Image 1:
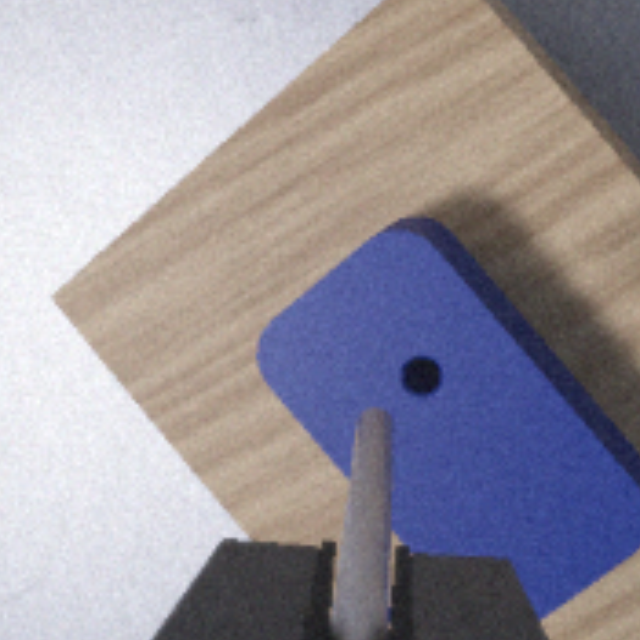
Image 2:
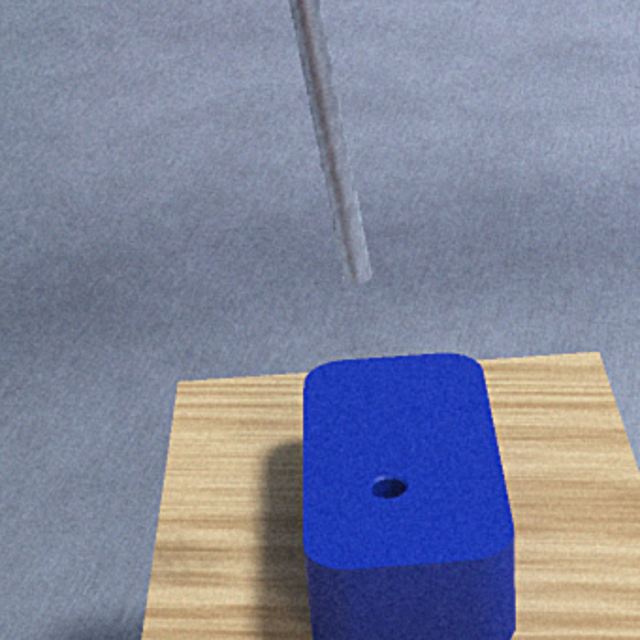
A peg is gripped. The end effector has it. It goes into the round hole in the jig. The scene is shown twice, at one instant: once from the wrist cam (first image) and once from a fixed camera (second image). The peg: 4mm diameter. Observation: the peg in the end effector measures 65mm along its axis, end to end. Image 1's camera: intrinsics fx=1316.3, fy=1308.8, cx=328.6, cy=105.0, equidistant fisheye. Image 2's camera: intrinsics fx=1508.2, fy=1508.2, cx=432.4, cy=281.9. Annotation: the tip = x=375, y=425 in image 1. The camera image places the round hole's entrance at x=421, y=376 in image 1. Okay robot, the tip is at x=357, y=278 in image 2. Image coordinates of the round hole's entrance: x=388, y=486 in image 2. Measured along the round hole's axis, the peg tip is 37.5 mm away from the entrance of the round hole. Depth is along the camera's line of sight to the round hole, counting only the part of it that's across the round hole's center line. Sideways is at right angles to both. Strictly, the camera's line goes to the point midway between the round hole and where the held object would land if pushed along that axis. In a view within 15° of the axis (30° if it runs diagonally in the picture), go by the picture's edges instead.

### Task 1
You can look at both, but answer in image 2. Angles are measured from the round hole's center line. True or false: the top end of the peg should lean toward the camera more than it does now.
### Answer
True
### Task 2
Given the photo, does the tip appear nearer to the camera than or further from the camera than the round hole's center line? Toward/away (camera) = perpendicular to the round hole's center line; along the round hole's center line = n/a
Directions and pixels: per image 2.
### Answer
Nearer
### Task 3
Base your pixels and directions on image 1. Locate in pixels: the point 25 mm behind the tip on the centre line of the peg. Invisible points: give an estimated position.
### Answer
x=369, y=502
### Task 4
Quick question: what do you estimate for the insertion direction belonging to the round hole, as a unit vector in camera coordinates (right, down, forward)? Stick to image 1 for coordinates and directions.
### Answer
[0.21, -0.03, 0.98]
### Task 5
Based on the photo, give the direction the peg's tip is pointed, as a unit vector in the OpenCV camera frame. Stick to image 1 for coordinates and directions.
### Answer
[0.05, -0.04, 1.00]
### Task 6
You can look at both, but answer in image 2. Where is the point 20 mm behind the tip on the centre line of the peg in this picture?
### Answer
x=331, y=142
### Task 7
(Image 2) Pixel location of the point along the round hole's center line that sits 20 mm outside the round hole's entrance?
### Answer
x=381, y=375
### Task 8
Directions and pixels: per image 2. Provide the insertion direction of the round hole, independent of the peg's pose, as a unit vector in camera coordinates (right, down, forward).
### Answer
[0.04, 0.88, 0.47]
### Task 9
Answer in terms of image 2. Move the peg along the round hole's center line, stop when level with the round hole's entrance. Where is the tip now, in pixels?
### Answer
x=373, y=497
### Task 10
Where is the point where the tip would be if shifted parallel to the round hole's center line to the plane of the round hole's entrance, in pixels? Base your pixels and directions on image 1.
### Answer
x=423, y=352
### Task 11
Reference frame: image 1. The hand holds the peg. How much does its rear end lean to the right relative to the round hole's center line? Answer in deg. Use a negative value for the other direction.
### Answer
8.0
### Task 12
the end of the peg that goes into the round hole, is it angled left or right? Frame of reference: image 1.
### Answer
left
